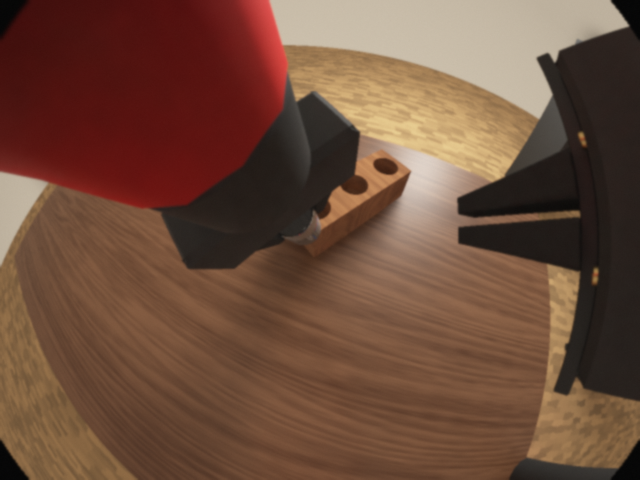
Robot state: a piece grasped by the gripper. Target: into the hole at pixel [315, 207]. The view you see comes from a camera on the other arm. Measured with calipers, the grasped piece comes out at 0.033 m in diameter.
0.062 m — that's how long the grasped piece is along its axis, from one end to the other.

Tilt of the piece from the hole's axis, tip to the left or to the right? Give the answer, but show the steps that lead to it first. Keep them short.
Tip at (303, 227)
30 mm back along its center line: (297, 222)
If it were straight, that would be at (301, 208)
The difference has a component of 4.4 px to the left
At about 1.2 px/mm, that's 4.4 / 1.2 = 3.7 mm
Its top leans asin(3.7 / 30) = 7° that way, so its tip points to the right
Final answer: Right
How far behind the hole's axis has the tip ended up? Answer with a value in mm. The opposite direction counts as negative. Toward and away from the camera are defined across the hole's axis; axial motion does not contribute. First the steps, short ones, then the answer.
Tip at (303, 227), hole at (315, 207)
Gap along the axis ≈ 13.1 mm
Pushed straight in, it lands at (304, 235)
Its miss has a component of 27.1 px toward the viewer
Scale that way ≈ 0.79 px/mm
Offset = 27.1 / 0.79 = 34.3 mm
Final answer: -34.3
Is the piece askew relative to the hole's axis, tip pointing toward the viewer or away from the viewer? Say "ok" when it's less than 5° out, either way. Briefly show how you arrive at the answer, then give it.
Tip at (303, 227)
30 mm back along its center line: (297, 222)
If it were straight, that would be at (301, 208)
The difference has a component of 11.5 px toward the viewer
At about 0.96 px/mm, that's 11.5 / 0.96 = 12.0 mm
Its top leans asin(12.0 / 30) = 24° that way, so its tip points away from the viewer
Final answer: Away
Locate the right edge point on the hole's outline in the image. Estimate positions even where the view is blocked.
(331, 206)
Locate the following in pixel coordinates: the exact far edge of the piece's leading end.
(302, 211)
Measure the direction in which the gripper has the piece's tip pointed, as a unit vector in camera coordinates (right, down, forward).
[0.09, 0.11, 0.99]
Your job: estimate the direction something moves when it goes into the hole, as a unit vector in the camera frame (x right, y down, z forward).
[0.00, 0.51, 0.86]
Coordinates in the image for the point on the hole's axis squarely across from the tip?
(315, 199)
